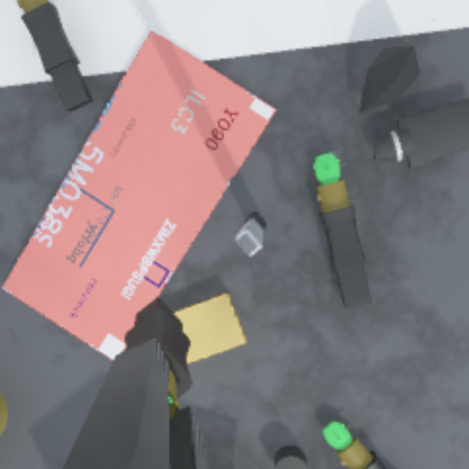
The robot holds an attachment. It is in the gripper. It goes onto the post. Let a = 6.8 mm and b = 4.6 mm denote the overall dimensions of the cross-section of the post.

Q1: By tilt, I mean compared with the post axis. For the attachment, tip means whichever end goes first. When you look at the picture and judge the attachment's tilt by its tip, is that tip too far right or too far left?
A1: The tip is too far left.

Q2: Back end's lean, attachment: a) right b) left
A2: a

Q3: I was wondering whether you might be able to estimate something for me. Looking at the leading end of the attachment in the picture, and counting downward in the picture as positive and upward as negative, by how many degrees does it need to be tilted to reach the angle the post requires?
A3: +9°

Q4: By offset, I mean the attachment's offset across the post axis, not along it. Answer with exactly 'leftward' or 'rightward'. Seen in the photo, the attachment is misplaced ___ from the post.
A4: leftward

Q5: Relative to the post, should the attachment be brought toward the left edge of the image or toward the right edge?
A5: It should be brought toward the right edge.

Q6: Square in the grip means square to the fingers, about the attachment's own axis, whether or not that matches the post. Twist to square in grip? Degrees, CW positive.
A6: +16°

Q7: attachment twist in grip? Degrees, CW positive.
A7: -16°

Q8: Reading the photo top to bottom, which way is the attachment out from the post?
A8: Toward the bottom

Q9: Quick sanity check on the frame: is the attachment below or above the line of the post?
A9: Below
